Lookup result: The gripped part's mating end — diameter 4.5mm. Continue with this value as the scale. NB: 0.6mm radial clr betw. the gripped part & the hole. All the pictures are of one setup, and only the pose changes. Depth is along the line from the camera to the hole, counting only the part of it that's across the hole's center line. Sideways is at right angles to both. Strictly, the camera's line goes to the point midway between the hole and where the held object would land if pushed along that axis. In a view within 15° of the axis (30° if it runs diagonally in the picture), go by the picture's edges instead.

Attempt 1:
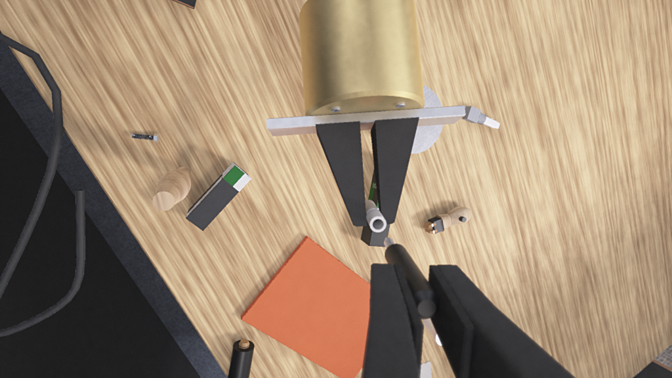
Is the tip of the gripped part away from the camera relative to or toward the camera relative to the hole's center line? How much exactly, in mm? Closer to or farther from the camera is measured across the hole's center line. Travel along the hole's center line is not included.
3.2 mm away

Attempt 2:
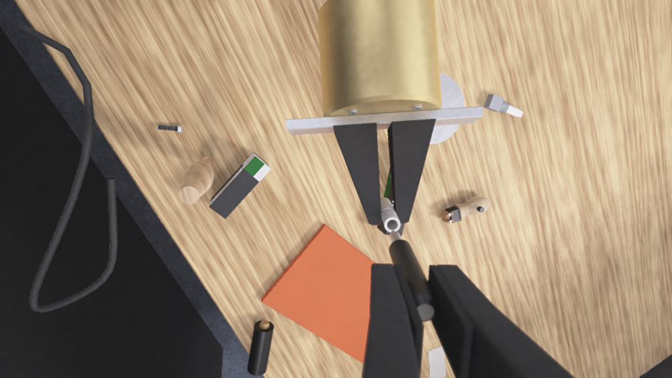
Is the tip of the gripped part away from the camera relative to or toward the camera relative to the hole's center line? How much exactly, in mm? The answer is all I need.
4.6 mm toward

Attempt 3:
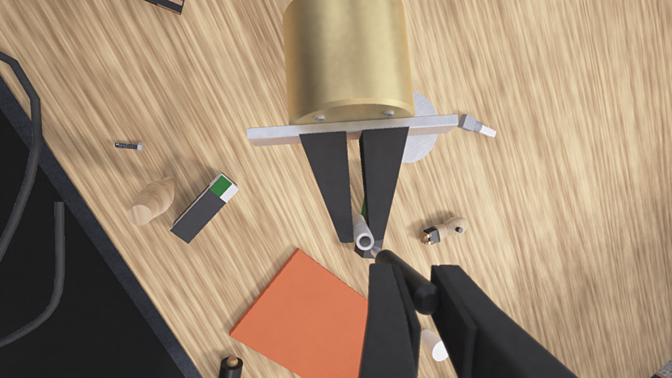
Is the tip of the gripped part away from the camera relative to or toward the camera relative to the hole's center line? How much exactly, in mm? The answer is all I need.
3.8 mm away

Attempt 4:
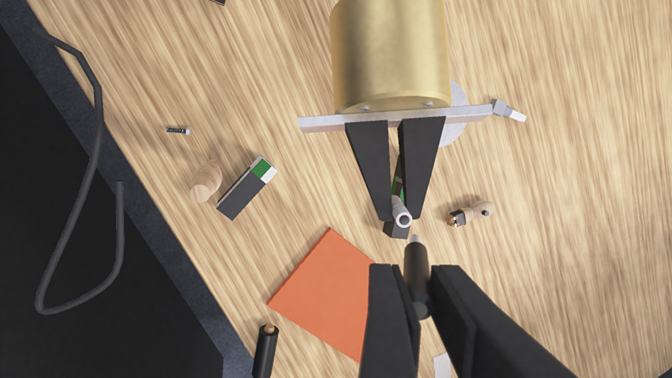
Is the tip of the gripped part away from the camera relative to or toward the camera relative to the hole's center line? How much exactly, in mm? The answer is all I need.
0.7 mm away

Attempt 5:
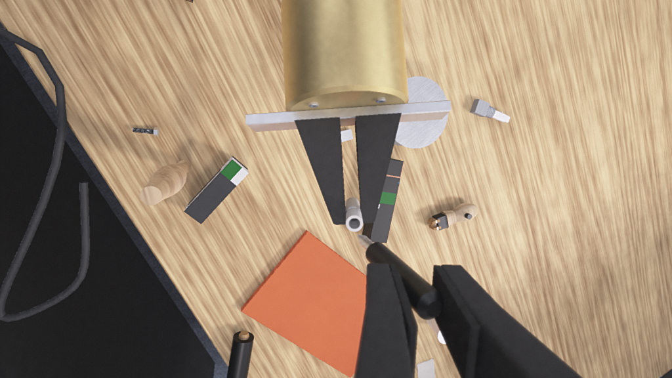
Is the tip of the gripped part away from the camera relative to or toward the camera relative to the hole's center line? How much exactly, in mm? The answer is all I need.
2.2 mm away

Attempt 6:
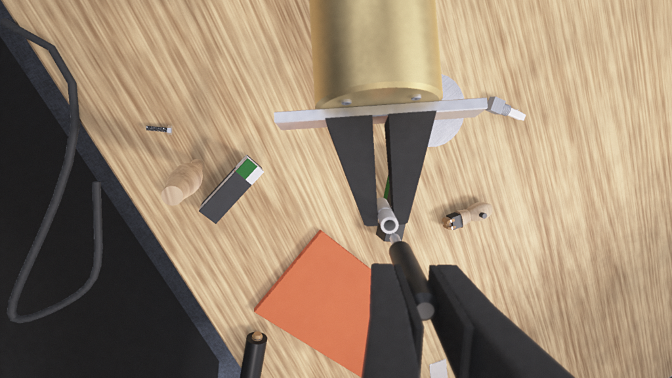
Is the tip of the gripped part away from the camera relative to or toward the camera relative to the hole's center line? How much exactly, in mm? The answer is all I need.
2.9 mm away

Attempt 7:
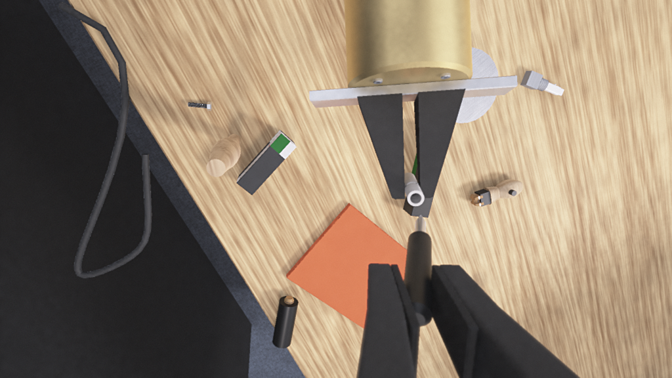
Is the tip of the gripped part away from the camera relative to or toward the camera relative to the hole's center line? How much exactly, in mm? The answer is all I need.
1.5 mm away

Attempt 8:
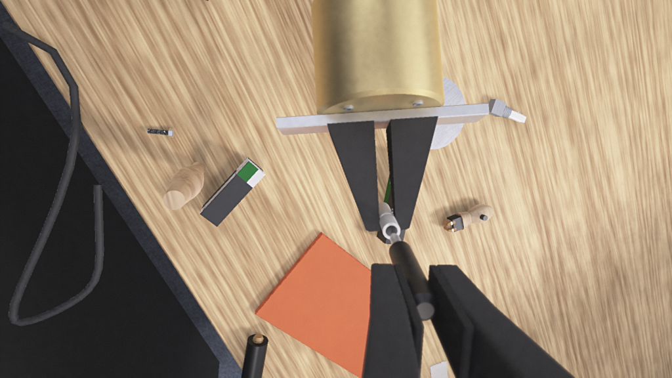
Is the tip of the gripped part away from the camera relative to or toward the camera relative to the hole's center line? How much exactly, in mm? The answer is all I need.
0.0 mm
